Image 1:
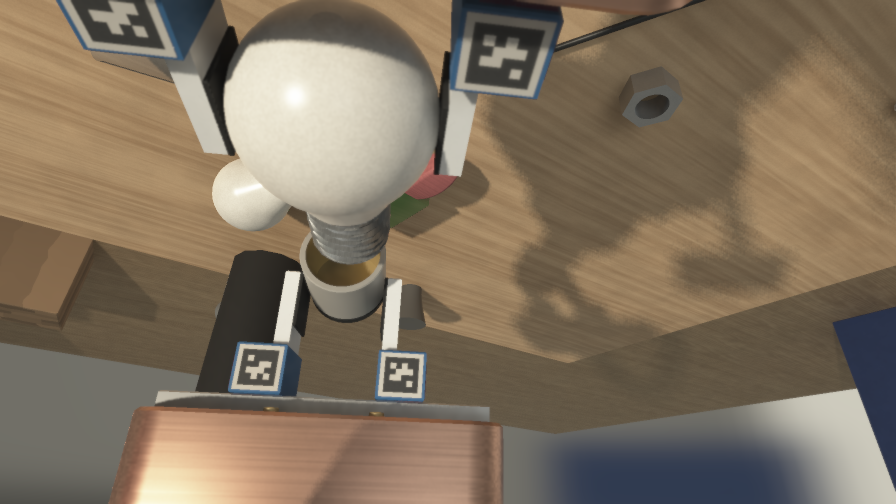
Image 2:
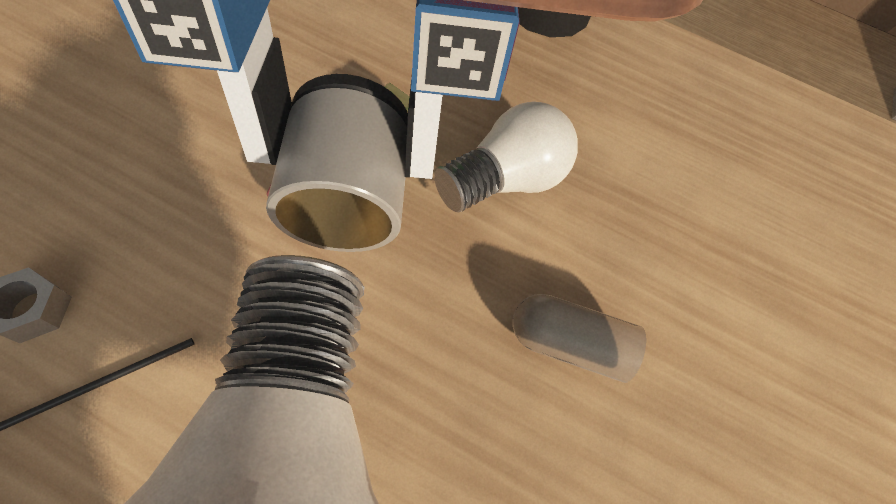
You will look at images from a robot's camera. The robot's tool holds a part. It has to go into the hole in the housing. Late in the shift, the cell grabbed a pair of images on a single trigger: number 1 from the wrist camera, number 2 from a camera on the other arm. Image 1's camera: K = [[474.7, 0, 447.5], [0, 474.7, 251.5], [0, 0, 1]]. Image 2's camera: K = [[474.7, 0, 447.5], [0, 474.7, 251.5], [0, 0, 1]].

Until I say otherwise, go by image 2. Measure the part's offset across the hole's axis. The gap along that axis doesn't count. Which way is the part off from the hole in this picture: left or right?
left
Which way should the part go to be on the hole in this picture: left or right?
right
